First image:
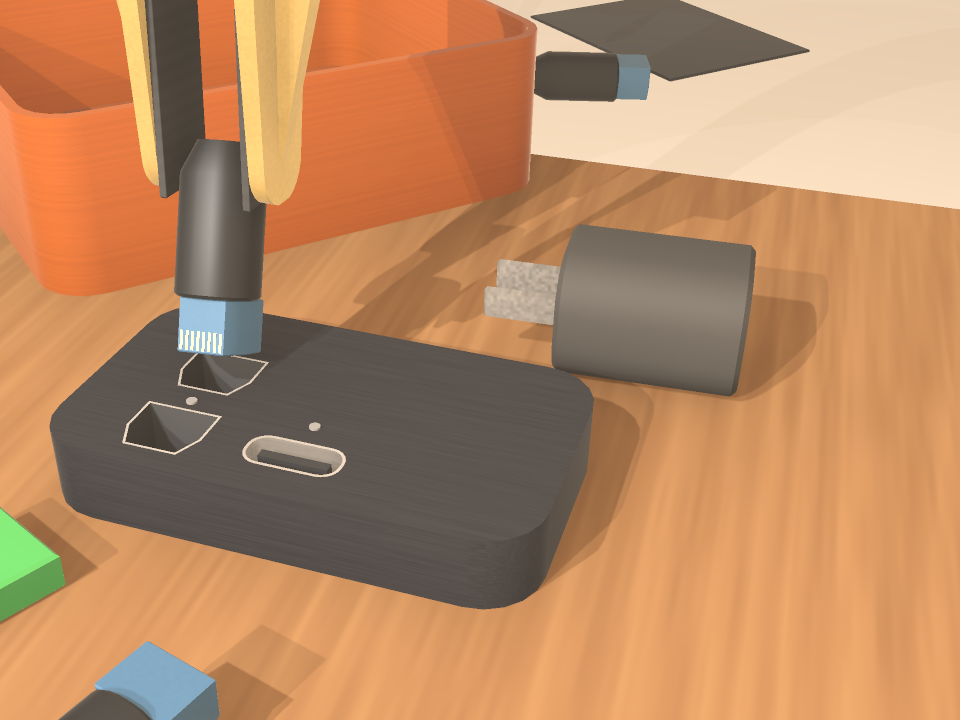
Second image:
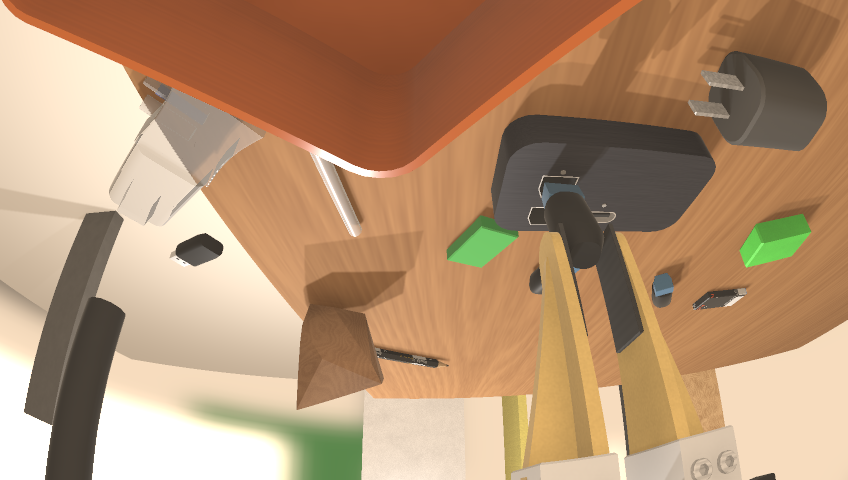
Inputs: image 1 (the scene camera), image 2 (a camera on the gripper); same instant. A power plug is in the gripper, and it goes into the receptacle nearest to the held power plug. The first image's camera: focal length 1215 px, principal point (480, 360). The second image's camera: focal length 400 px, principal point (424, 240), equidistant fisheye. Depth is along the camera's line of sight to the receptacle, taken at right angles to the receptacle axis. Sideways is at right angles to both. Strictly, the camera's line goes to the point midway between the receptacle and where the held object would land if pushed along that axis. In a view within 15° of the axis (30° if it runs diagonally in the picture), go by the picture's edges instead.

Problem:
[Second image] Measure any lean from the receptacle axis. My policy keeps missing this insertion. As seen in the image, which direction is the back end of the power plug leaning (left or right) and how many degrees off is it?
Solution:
Right, 6 degrees
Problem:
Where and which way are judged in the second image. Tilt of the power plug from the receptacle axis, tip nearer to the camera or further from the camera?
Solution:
further
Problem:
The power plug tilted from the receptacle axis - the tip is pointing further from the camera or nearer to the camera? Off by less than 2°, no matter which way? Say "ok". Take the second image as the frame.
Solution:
further
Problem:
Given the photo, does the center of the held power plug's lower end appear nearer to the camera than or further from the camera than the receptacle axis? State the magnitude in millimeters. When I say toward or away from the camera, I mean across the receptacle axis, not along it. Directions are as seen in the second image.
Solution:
0 mm
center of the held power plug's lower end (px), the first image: (215, 351)
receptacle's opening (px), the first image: (218, 372)
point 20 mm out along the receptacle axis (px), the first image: (209, 278)
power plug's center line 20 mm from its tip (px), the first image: (220, 243)
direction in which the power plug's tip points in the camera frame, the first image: [-0.08, 0.99, 0.11]
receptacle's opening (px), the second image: (556, 187)
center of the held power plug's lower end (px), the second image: (558, 197)
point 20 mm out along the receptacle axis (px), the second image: (567, 231)
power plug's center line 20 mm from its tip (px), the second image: (571, 224)
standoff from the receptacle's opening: 5 mm
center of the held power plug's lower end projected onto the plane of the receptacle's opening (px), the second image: (556, 187)
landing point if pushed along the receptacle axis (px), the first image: (217, 372)
